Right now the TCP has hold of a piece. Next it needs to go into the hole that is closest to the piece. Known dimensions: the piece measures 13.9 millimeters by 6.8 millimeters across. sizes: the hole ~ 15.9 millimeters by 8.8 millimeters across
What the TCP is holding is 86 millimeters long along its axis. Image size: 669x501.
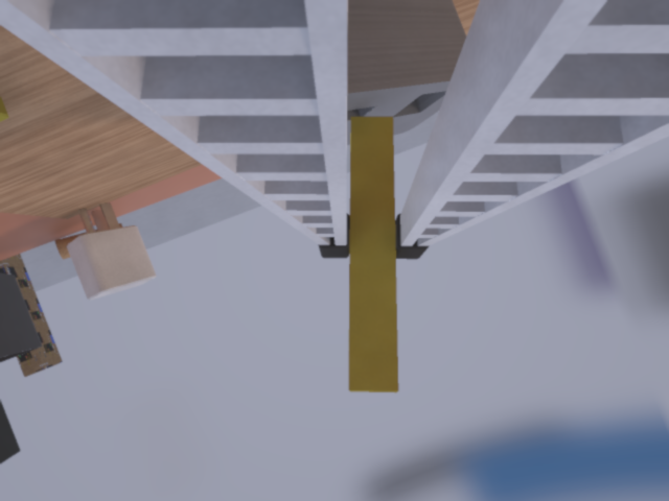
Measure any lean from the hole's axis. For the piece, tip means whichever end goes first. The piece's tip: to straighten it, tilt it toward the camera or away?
Toward, by 18°.
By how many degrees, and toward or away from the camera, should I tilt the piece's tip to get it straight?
18 degrees, toward the camera.
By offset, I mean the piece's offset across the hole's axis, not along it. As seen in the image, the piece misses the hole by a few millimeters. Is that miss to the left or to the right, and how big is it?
To the right, 5.5 mm
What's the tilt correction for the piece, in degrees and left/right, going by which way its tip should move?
19° left
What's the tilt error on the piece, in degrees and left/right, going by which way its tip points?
19° right
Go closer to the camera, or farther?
Farther.
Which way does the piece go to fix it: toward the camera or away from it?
Away from the camera, 2.2 mm.
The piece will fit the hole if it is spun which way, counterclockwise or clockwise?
clockwise
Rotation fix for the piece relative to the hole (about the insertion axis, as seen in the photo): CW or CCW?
CW
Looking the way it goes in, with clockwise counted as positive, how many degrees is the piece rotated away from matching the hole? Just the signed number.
-32
